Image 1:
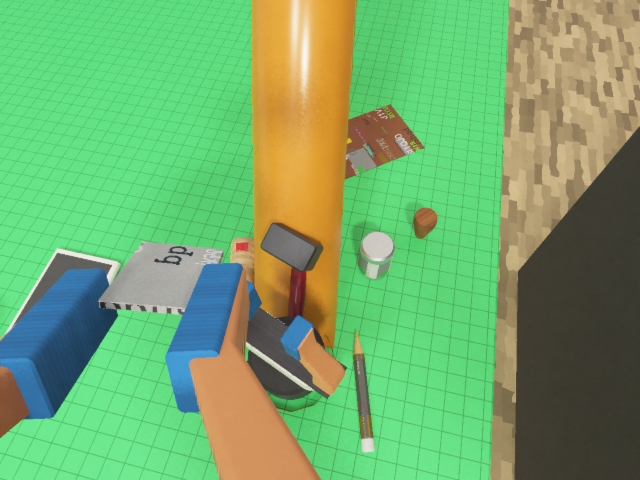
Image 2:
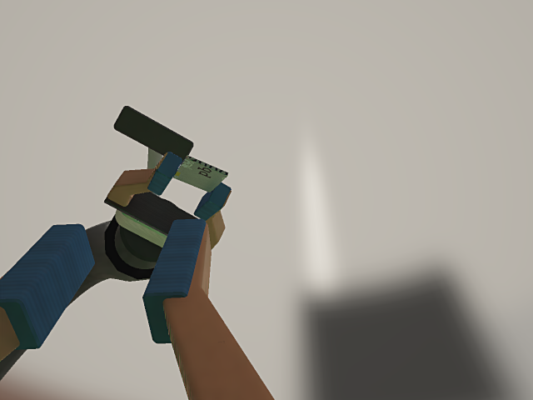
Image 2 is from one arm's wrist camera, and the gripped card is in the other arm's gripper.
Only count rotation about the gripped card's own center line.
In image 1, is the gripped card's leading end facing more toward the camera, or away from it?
Away

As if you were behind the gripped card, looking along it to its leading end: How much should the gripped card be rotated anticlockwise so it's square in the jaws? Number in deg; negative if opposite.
+9.0

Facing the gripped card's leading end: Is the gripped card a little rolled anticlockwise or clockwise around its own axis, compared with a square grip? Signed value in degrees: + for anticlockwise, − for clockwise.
+9.0
